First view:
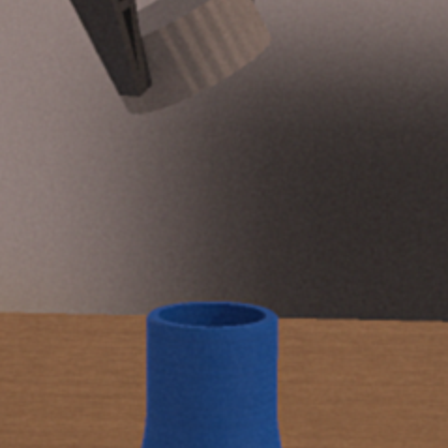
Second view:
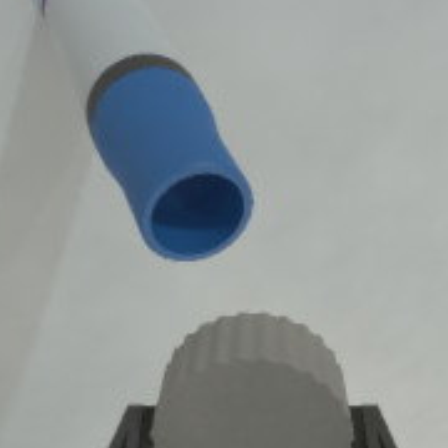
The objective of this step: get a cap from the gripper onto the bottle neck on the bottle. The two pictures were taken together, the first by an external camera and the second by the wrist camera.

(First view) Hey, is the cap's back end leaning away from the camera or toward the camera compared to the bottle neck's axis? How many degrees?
toward, 7 degrees

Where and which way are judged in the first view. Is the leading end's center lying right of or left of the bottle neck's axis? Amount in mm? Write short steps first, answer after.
Leading end at (199, 74), bottle neck at (212, 314)
Gap along the axis ≈ 51.0 mm
Pushed straight on, it lands at (198, 319)
Its miss has a component of 14.0 px left
Scale that way ≈ 4.82 px/mm
Offset = 14.0 / 4.82 = 2.9 mm
Answer: left, 2.9 mm

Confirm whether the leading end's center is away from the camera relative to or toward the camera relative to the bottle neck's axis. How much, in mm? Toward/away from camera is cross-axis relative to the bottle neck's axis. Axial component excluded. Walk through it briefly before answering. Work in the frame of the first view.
The first view: leading end at (199, 74), bottle neck at (212, 314)
The second view: leading end at (253, 391), bottle neck at (198, 216)
Let g be the gap along the axis, d the offset away from the first view's camera, and s the offset to the right in the first view
s ≈ -2.9 mm
In the first view it looks 48.8 mm out along the axis: 0.98 g + 0.22 d = 48.8
In the second view it looks -5.6 mm across the axis (right is positive): 0.96 d + 0.29 s = -5.6
Solving: g = 50.9 mm, d = -5.0 mm
Answer: toward, 5.0 mm
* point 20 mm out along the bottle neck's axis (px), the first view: (212, 220)
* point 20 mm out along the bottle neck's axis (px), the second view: (227, 272)
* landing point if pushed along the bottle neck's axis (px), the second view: (174, 223)
